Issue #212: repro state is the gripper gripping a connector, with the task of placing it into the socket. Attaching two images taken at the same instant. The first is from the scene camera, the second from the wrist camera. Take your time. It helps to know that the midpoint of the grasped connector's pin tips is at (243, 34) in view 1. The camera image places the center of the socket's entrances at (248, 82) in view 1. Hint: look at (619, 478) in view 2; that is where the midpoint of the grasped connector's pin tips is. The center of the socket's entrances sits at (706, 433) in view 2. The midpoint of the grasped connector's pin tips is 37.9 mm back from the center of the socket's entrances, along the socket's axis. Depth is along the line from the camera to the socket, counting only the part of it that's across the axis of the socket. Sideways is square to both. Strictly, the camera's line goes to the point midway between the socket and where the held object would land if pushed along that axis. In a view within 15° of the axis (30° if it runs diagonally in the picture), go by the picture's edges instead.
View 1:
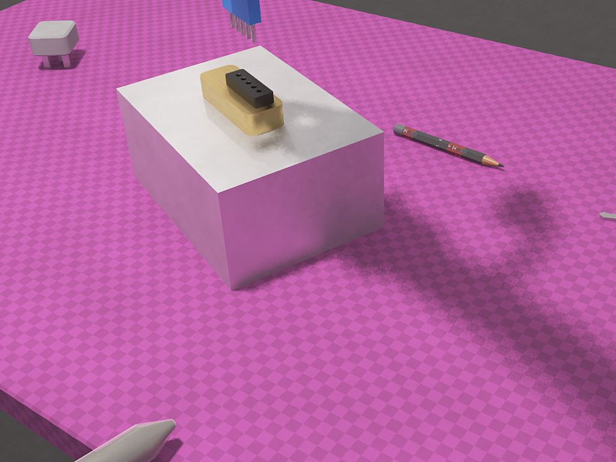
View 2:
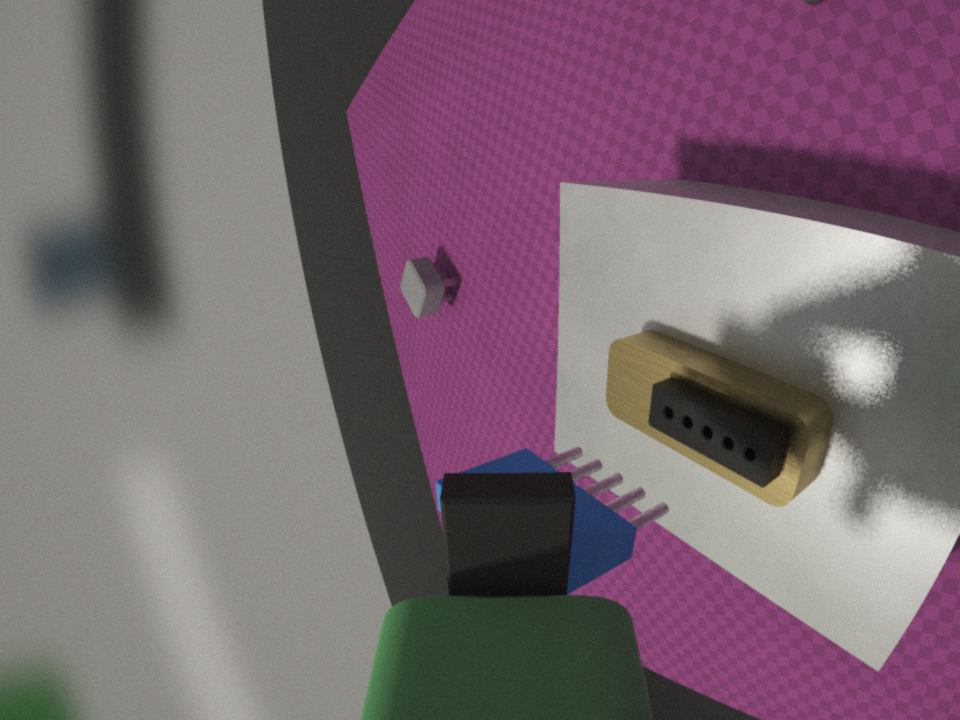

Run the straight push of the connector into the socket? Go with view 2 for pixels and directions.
Yes. It's lined up and straight, so push it straight in.

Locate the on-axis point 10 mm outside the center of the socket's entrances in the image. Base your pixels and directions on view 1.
(247, 70)

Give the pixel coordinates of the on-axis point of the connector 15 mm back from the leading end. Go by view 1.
(241, 14)

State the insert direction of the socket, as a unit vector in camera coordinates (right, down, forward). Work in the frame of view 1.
[0.05, 0.80, 0.59]

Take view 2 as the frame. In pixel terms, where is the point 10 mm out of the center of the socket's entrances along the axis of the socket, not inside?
(686, 443)

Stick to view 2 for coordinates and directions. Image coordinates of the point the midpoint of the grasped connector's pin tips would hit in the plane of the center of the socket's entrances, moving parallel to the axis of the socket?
(707, 433)

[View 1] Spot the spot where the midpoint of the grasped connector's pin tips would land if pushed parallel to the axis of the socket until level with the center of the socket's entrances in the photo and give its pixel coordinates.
(248, 82)
